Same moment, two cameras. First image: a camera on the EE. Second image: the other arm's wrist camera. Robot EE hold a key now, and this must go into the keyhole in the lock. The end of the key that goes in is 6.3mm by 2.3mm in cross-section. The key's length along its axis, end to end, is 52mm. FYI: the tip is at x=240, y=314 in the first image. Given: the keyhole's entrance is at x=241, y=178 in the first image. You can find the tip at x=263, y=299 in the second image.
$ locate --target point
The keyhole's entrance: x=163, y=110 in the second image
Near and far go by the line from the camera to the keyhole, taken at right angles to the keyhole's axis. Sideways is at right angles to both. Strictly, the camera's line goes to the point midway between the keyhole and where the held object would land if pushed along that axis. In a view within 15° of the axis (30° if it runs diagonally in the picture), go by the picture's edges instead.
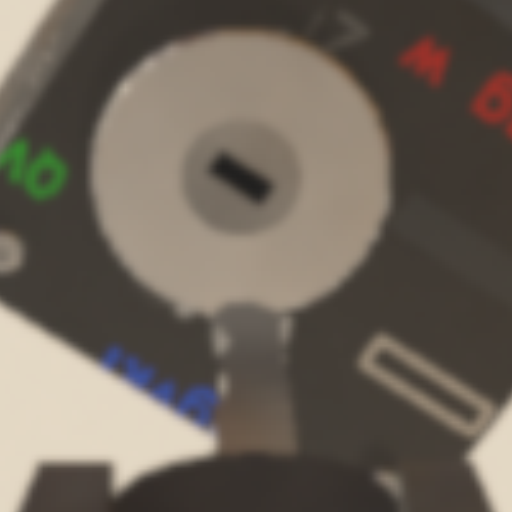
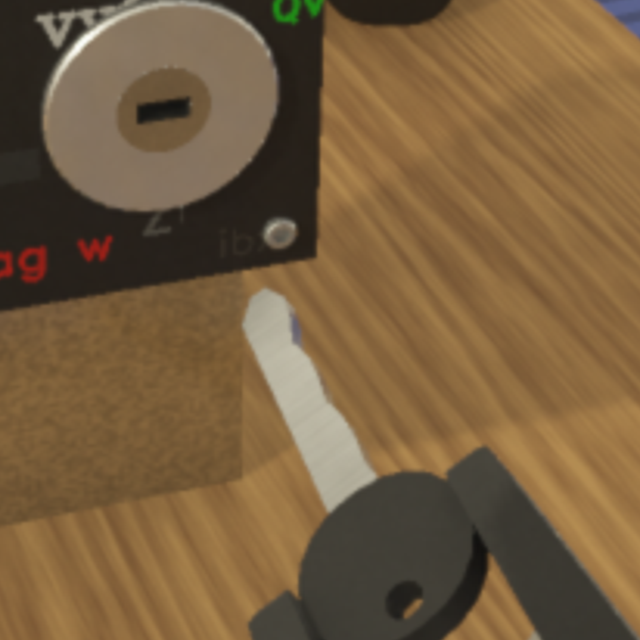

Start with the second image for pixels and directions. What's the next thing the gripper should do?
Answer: Roll the key 34.1 deg clockwise, as seen from its tail end. Then slide it straight in.
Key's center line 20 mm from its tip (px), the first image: x=246, y=401
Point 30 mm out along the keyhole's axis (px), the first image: x=240, y=273
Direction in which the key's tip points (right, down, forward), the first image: [-0.03, -0.32, 0.95]
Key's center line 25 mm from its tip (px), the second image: x=333, y=445
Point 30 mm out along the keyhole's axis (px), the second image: x=232, y=240
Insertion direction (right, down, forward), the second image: [-0.31, -0.47, 0.83]
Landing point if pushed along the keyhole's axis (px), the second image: x=164, y=111
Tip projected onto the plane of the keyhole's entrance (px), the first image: x=241, y=175
